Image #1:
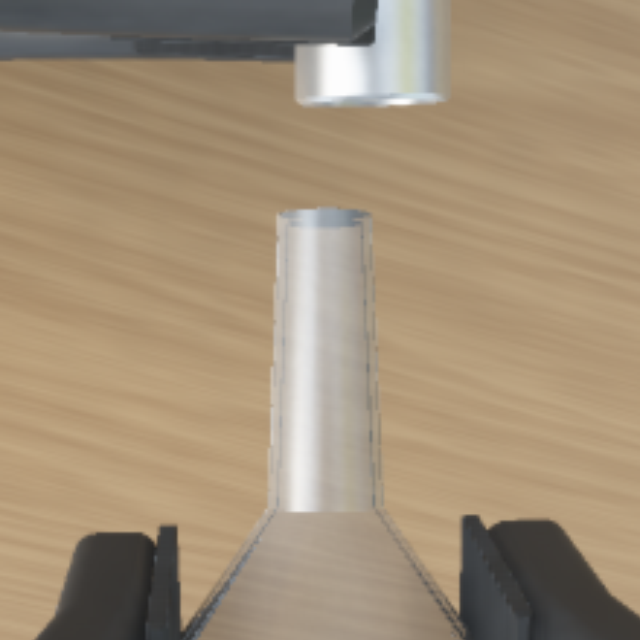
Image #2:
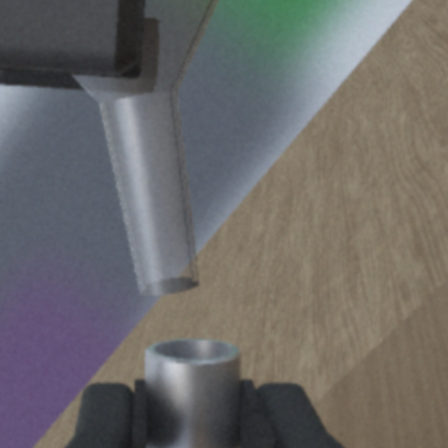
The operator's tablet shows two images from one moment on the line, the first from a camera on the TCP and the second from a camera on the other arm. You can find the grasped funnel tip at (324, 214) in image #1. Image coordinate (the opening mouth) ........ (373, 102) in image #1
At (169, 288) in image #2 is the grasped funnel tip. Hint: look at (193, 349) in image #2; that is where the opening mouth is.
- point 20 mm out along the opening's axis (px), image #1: (375, 324)
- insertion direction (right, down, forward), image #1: [-0.02, -0.98, -0.18]
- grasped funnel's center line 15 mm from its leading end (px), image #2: (152, 180)
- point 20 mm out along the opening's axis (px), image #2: (194, 210)
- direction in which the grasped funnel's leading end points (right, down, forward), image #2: [0.17, 0.97, 0.18]
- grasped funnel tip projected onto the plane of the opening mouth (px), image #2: (169, 357)
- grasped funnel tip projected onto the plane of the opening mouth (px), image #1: (322, 102)
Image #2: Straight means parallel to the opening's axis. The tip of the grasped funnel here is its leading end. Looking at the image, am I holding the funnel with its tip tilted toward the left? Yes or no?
No
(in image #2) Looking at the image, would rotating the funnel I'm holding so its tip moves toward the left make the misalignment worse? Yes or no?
No
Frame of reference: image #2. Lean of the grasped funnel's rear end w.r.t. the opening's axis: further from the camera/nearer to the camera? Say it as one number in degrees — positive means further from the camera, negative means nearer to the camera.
-1
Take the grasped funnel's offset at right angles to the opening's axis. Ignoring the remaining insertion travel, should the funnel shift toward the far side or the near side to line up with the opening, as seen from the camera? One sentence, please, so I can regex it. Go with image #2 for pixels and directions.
It should shift toward the far side.
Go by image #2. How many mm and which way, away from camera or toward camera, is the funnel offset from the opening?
4.7 mm toward the camera.
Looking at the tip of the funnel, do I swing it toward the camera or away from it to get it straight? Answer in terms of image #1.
Toward
